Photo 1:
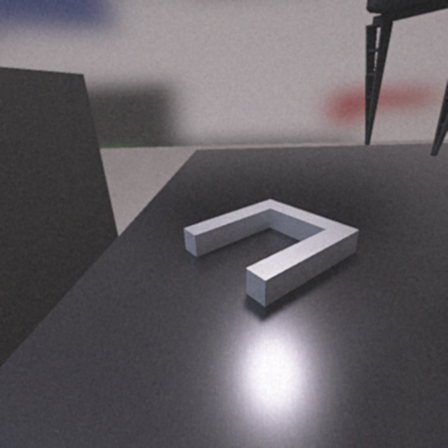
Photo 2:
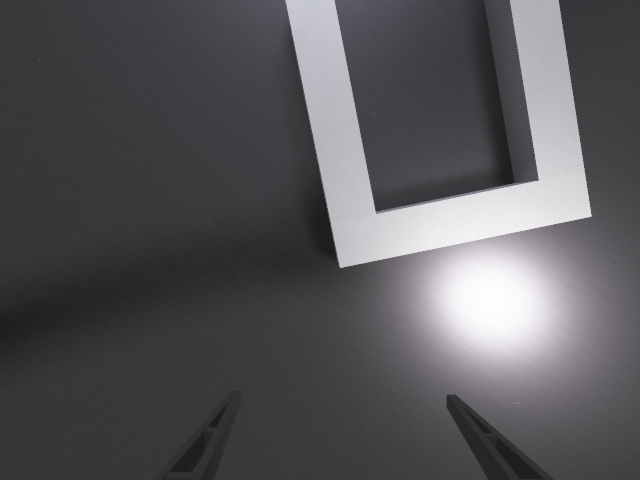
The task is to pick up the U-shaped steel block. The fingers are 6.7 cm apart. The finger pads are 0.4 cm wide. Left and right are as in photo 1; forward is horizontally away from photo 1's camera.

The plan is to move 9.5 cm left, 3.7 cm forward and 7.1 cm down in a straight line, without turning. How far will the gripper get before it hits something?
All the way
